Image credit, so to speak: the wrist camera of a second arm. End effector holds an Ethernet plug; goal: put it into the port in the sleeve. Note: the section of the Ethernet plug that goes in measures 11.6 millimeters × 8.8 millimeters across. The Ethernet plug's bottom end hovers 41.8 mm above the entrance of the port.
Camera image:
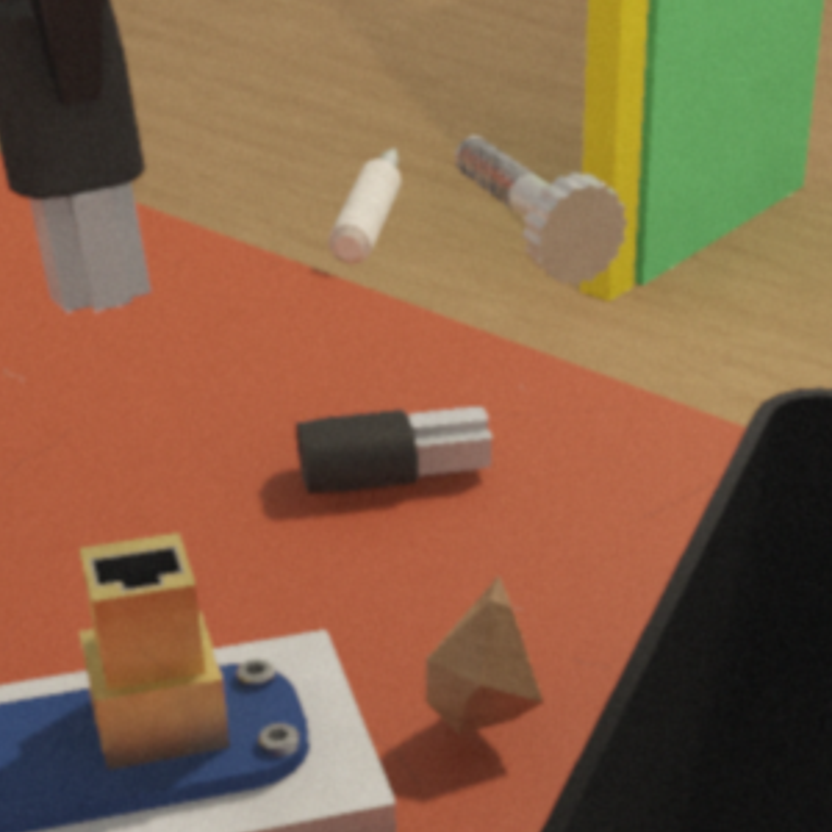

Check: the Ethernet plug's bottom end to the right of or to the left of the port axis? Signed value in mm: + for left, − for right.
-0.5

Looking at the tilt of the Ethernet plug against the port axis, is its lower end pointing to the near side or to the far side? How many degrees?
Near side, 7°

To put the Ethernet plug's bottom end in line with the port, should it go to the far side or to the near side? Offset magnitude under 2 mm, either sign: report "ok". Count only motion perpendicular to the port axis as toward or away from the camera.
ok

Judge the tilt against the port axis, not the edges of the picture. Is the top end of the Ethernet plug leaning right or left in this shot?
Left.

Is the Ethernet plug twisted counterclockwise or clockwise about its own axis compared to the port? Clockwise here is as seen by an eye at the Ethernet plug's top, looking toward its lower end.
Counterclockwise

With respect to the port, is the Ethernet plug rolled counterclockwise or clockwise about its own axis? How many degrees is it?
Counterclockwise, 11°
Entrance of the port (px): [136, 566]
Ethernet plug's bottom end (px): [101, 296]
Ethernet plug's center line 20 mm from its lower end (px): [70, 142]
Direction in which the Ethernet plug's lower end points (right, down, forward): [0.05, 0.83, 0.55]
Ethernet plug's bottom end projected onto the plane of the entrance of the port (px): [139, 562]
